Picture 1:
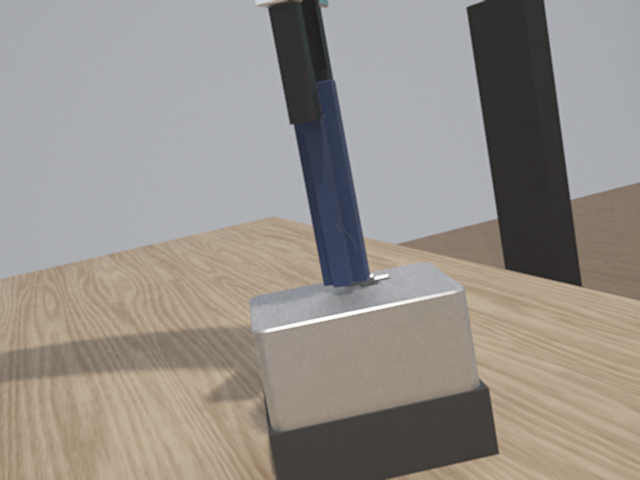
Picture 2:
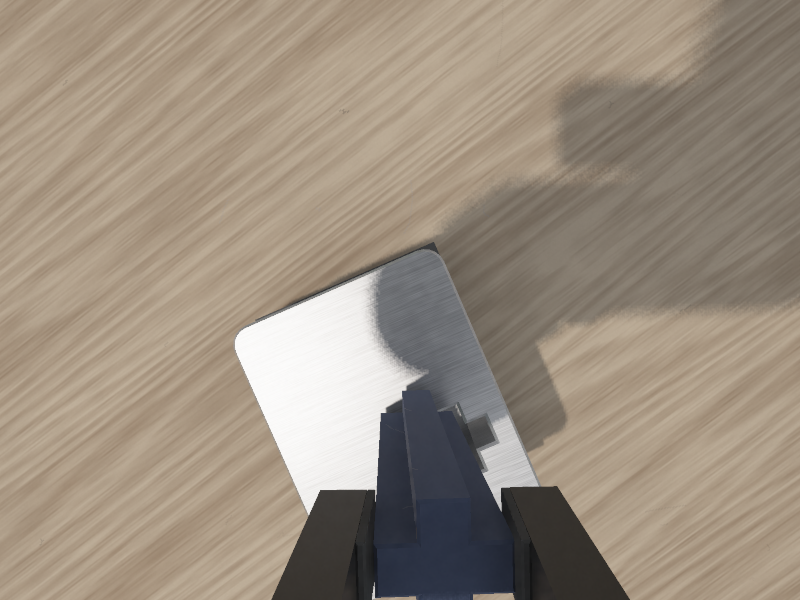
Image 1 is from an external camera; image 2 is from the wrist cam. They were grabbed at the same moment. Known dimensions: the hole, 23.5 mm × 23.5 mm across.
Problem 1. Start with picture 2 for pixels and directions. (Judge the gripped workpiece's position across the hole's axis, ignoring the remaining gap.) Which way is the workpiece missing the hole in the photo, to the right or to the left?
It's missing it to the left.
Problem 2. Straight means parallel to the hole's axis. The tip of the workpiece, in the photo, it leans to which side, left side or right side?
left
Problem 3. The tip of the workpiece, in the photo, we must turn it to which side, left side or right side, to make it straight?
right
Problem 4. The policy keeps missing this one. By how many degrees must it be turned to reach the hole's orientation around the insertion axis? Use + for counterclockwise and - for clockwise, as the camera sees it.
22°
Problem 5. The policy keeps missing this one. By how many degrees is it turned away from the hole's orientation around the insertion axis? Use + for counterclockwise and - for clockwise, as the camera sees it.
-22°
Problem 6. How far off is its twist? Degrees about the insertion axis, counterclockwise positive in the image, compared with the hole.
-22
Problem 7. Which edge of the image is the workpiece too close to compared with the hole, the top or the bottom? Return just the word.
top
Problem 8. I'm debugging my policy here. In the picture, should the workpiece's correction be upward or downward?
Downward
